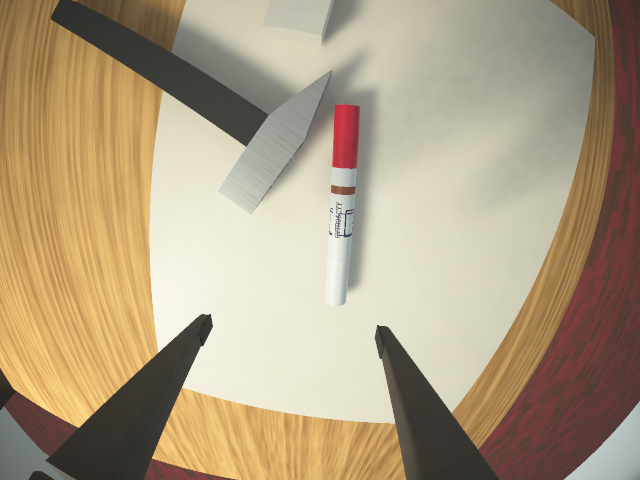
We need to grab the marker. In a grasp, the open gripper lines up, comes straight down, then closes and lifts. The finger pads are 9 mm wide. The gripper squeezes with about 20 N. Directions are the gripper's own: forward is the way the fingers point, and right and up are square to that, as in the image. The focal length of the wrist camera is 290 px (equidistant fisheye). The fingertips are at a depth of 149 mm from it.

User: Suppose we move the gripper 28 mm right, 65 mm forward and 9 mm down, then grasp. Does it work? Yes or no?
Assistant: Yes

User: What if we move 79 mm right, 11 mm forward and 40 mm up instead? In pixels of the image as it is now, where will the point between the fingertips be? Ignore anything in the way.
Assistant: (442, 257)

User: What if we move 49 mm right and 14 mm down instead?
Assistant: (379, 349)
